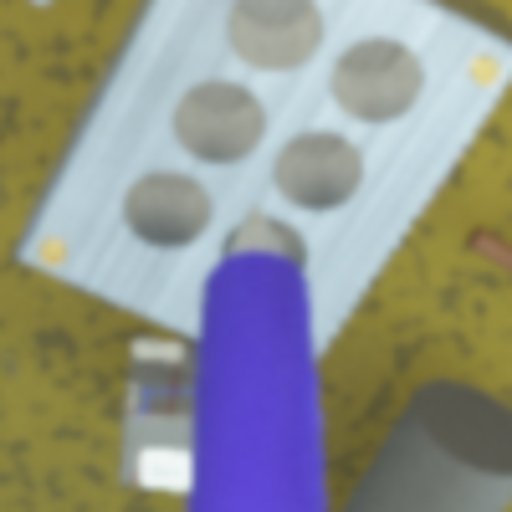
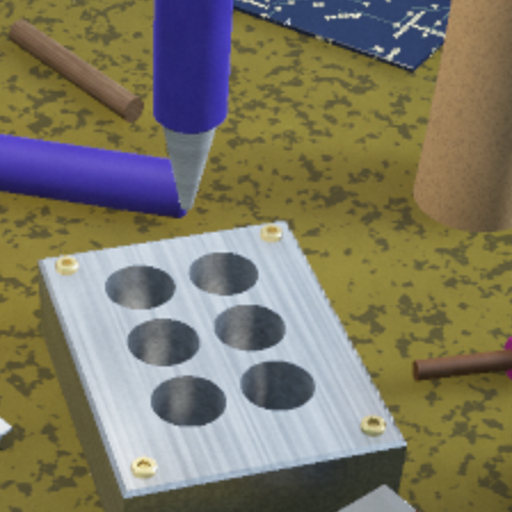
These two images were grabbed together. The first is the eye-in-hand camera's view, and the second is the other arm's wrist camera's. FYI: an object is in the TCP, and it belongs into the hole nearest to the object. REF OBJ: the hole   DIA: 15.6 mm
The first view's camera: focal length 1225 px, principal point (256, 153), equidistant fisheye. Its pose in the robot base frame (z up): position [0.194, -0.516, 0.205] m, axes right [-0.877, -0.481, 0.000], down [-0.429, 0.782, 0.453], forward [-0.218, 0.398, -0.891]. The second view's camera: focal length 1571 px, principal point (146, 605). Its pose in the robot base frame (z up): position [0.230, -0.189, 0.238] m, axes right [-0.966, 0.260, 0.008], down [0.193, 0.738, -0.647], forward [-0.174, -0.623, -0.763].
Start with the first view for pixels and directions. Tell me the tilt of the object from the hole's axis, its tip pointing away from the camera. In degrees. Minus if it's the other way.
0.0
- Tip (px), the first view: (256, 213)
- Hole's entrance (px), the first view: (219, 122)
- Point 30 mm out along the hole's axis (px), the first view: (213, 212)
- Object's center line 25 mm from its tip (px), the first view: (256, 311)
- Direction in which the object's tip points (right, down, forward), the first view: [0.00, -0.45, 0.89]
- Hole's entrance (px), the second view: (163, 342)
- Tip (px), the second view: (186, 206)
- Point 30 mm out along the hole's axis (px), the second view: (165, 224)
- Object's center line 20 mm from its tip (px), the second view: (189, 117)
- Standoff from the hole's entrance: 31.0 mm
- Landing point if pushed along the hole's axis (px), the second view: (182, 328)
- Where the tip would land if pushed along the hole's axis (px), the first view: (256, 120)
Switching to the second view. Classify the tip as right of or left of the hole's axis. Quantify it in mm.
4.0 mm right
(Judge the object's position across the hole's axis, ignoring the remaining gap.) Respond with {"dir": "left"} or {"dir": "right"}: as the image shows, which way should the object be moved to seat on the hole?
{"dir": "left"}
